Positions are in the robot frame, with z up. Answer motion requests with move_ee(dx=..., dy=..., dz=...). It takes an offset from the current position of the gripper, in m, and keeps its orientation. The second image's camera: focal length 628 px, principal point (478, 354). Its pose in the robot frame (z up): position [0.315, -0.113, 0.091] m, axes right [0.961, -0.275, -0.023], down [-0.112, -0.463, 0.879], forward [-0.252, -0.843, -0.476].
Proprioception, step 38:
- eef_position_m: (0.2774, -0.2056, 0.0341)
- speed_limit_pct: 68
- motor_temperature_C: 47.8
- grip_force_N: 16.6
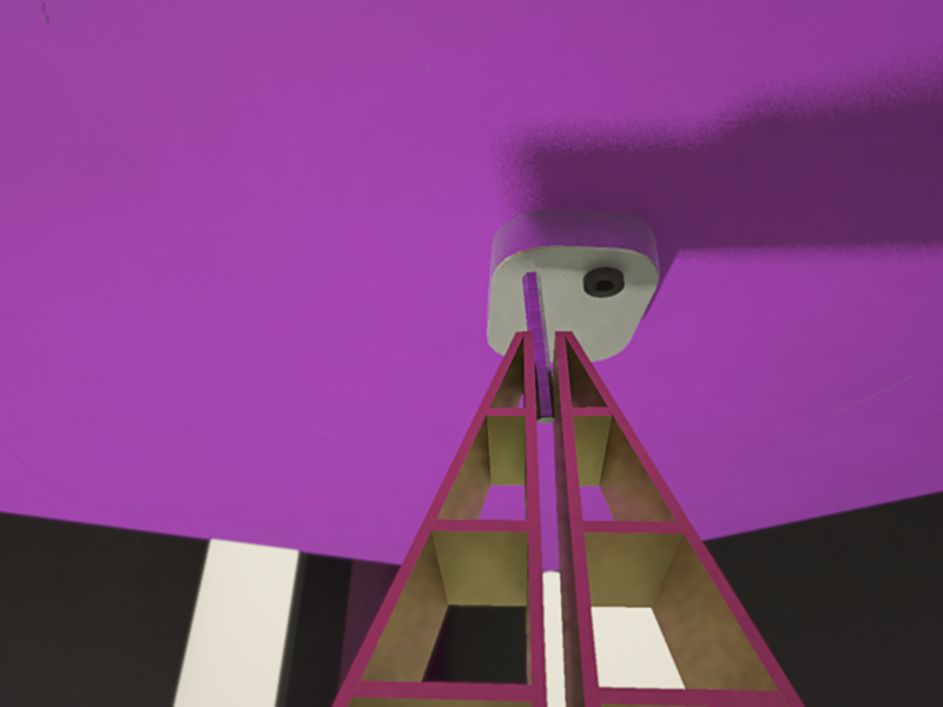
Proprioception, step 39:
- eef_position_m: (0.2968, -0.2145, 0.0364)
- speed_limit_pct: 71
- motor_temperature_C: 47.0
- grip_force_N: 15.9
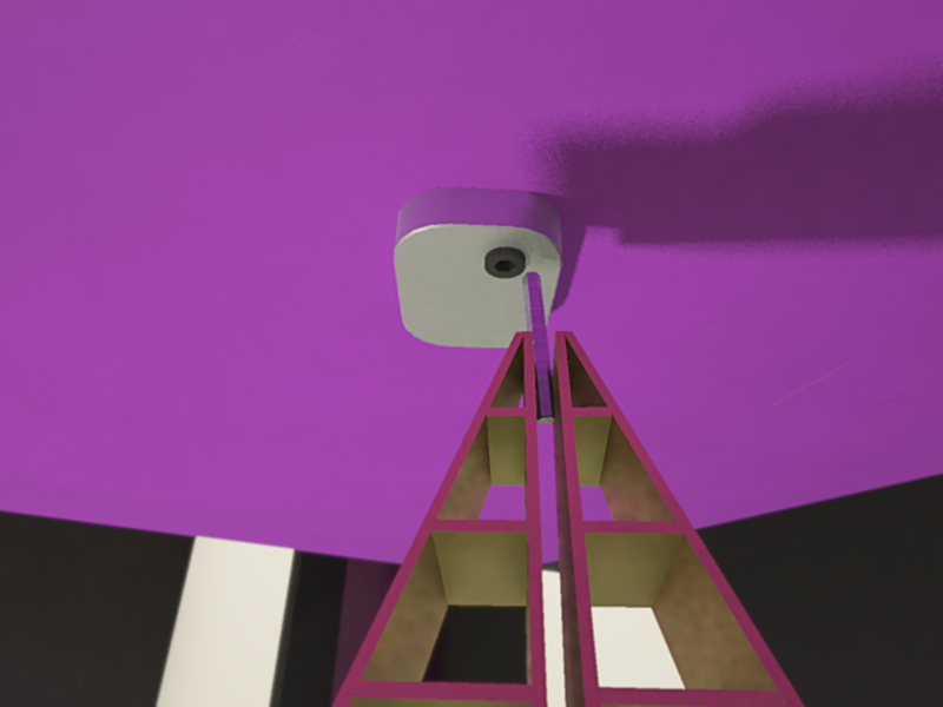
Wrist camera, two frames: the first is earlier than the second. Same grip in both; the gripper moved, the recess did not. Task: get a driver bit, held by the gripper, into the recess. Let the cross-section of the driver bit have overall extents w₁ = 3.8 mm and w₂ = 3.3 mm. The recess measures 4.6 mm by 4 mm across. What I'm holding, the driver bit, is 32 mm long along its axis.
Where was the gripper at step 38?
(0.2774, -0.2056, 0.0341)
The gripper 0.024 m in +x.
move_ee(dx=0.0240, dy=0.0000, dz=0.0000)
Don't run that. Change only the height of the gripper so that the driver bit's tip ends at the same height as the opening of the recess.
move_ee(dx=0.0000, dy=0.0000, dz=-0.0040)
